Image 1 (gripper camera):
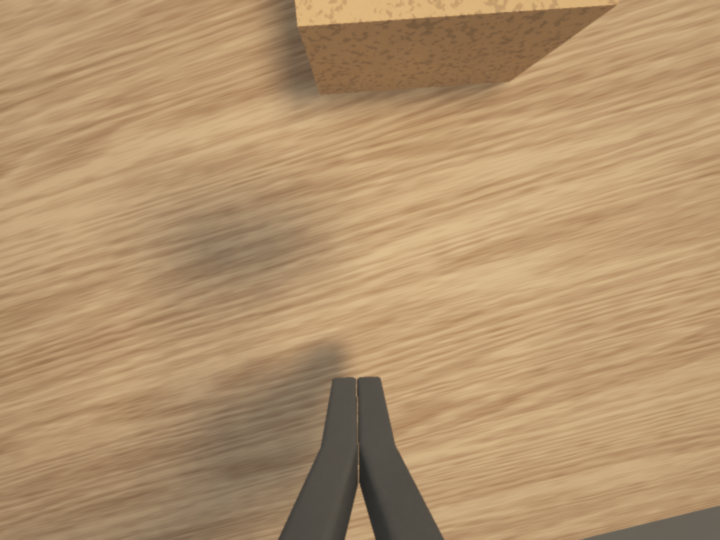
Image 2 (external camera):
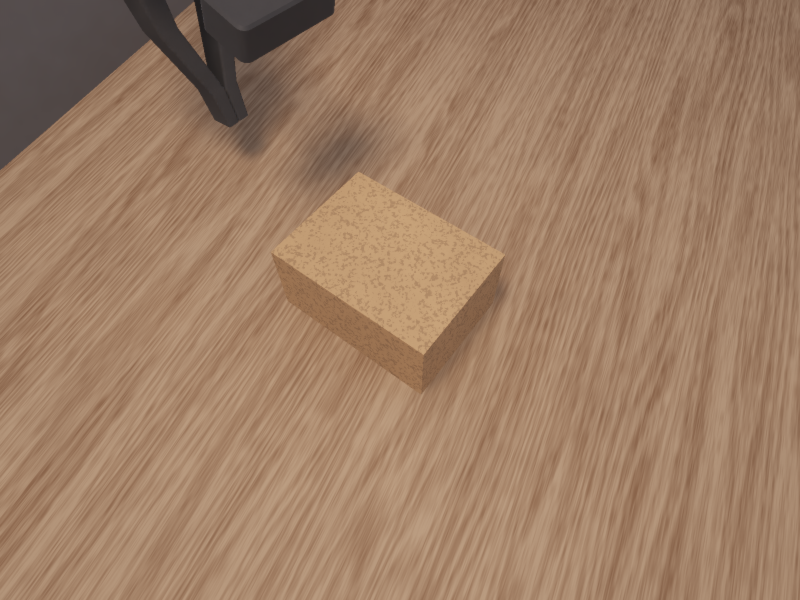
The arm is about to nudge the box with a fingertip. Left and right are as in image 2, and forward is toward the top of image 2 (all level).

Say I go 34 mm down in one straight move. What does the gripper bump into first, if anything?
Nothing
